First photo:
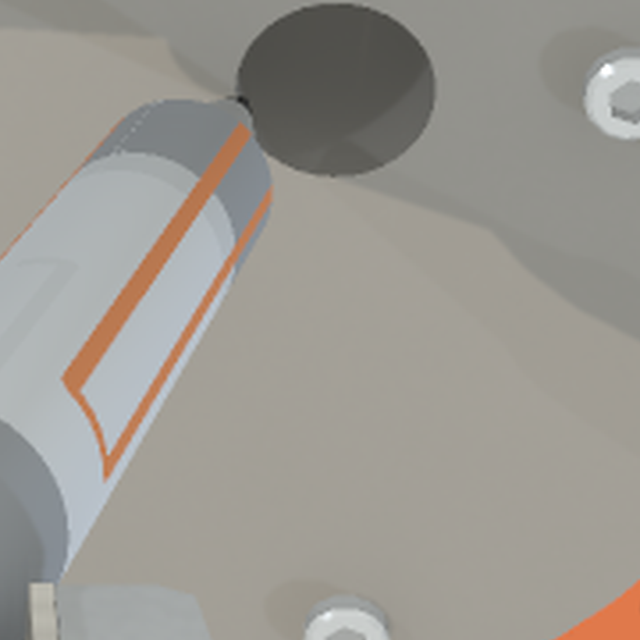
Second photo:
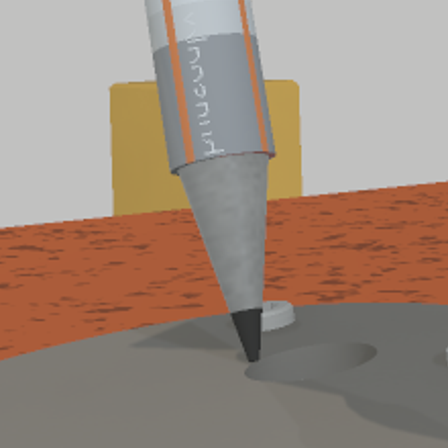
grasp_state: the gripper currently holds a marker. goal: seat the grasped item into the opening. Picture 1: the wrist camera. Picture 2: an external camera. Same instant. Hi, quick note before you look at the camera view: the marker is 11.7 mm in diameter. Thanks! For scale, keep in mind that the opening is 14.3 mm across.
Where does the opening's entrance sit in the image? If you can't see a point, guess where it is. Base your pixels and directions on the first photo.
[335, 91]

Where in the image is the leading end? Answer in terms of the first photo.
[241, 104]

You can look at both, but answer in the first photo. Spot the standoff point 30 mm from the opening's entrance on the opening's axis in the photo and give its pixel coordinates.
[354, 322]

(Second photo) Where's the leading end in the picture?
[254, 361]

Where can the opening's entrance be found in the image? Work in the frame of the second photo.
[311, 361]

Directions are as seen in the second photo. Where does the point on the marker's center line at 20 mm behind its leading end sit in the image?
[225, 177]

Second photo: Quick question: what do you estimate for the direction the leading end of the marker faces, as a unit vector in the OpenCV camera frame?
[0.18, 0.95, -0.25]

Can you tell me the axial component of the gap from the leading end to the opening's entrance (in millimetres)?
0.3

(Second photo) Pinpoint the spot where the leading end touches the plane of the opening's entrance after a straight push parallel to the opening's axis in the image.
[254, 364]

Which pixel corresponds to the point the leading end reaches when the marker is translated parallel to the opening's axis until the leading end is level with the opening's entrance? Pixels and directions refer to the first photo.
[241, 102]

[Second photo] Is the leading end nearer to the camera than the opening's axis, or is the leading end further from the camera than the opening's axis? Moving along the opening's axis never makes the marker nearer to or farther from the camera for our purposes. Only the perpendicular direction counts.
further

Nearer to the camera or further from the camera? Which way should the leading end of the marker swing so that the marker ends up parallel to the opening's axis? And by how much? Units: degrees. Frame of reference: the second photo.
17 degrees further

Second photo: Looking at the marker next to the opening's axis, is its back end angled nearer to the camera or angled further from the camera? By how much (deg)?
17 degrees further
